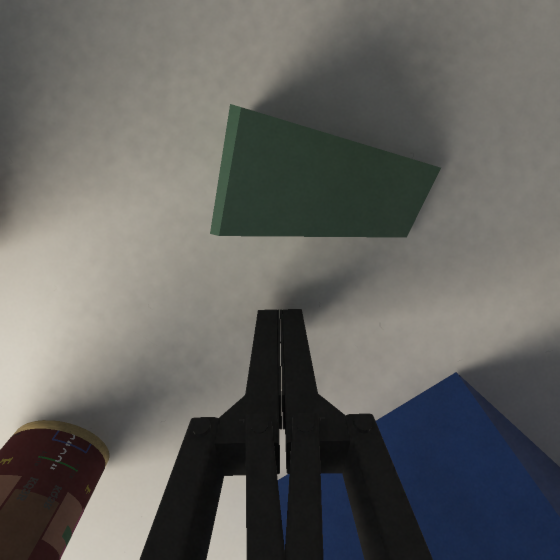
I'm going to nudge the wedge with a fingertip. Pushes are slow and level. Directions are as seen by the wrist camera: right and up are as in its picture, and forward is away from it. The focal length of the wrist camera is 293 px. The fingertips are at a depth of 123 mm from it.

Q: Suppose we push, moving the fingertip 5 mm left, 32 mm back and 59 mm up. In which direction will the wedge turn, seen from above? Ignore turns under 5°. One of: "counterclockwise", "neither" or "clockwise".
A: clockwise
